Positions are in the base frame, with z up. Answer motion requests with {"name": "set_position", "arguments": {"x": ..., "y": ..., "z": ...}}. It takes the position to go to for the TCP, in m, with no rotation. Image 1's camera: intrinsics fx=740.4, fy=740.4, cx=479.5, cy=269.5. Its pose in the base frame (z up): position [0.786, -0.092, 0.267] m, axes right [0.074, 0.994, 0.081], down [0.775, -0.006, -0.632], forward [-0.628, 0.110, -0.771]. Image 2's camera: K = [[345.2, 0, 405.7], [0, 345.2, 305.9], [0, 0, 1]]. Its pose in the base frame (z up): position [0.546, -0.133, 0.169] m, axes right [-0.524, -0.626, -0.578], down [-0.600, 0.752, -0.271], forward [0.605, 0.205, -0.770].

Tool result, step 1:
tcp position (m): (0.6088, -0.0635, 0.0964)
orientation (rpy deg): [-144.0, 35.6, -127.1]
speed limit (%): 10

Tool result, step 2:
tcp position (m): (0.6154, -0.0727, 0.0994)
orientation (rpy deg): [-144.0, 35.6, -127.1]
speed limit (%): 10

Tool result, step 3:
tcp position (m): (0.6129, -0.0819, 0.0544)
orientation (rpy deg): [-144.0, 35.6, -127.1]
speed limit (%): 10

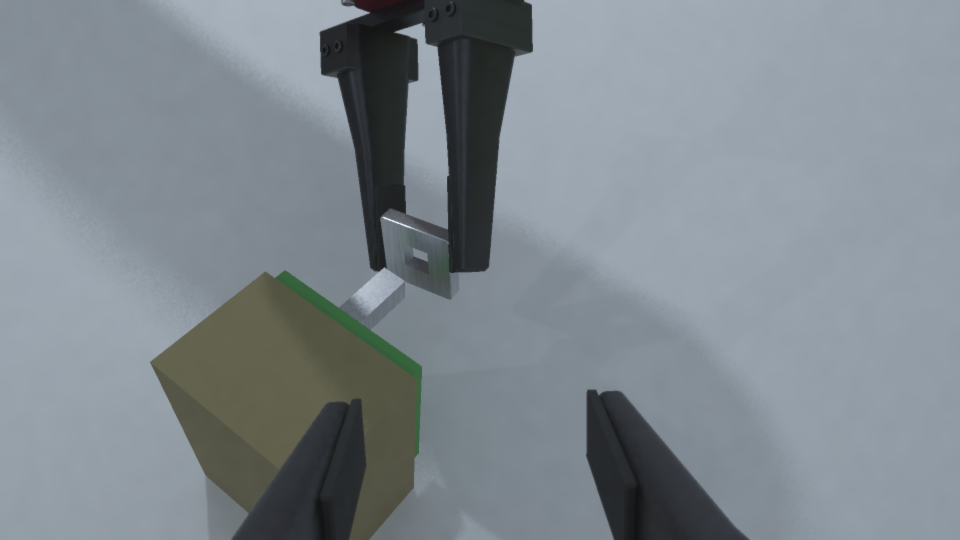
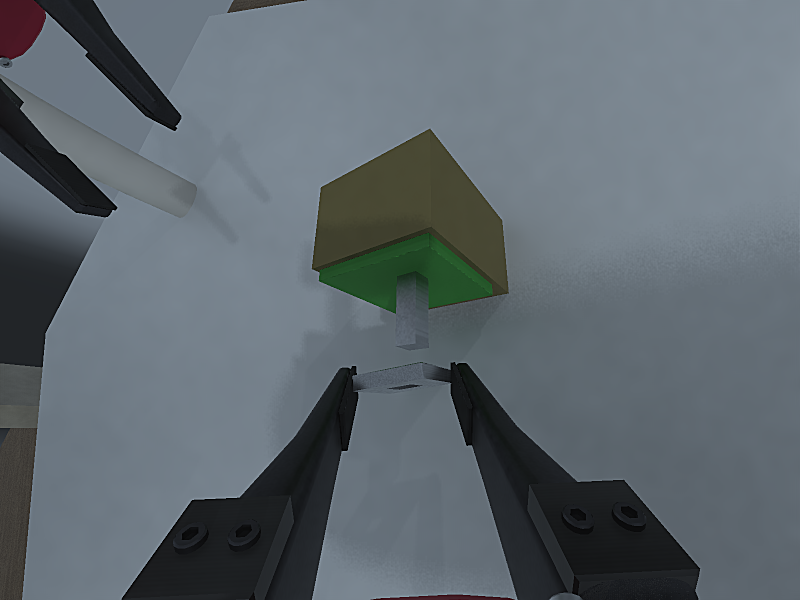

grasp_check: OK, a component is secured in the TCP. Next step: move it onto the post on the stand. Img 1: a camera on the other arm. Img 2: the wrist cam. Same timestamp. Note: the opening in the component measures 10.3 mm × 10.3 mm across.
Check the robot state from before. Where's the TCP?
(0.6129, -0.0819, 0.0544)
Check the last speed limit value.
10%
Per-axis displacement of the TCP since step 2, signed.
(-0.0025, -0.0092, -0.0450)
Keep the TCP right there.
{"name": "set_position", "arguments": {"x": 0.6129, "y": -0.0819, "z": 0.0544}}
